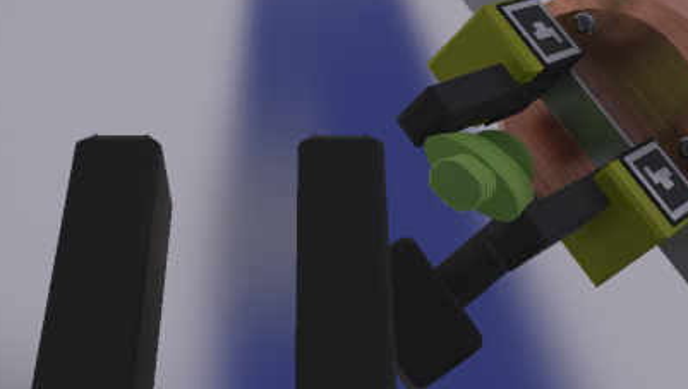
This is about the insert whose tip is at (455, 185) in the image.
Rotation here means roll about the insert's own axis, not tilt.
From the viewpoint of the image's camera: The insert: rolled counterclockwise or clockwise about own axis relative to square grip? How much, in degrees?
11 degrees counterclockwise

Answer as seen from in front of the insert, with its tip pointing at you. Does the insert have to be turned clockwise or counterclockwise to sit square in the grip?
clockwise

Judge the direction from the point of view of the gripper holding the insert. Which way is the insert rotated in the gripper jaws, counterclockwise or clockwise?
clockwise
